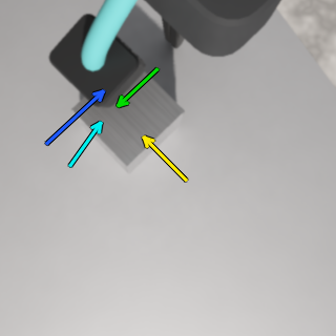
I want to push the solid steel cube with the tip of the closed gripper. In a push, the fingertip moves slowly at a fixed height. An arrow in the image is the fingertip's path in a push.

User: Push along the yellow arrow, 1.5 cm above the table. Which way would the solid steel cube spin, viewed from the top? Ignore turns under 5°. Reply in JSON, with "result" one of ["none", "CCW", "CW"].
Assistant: {"result": "none"}
